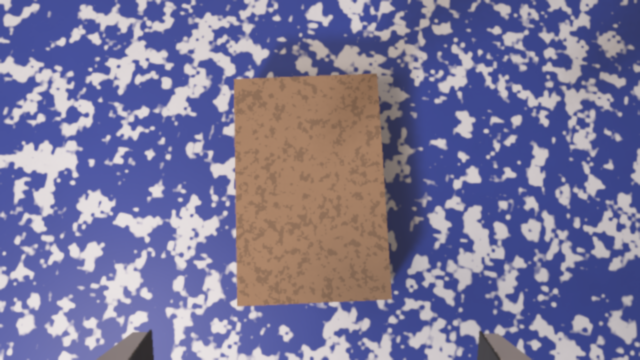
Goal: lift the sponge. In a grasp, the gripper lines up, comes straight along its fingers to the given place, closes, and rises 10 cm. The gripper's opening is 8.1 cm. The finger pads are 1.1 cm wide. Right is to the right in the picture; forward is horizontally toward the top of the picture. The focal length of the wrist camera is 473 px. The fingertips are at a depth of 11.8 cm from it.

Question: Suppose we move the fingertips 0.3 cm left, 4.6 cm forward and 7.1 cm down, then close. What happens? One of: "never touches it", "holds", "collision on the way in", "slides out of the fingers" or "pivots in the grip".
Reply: holds

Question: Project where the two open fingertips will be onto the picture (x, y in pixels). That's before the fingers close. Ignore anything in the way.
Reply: [211, 201] and [407, 202]

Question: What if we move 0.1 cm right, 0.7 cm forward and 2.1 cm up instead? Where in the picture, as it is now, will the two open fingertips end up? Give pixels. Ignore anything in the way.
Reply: [126, 335] and [513, 337]

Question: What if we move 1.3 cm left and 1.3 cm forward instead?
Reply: [103, 296] and [422, 298]

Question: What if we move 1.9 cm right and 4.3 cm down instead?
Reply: [254, 325] and [491, 326]

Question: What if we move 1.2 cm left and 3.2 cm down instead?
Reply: [151, 330] and [406, 331]

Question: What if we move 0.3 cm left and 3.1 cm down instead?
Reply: [178, 331] and [434, 332]
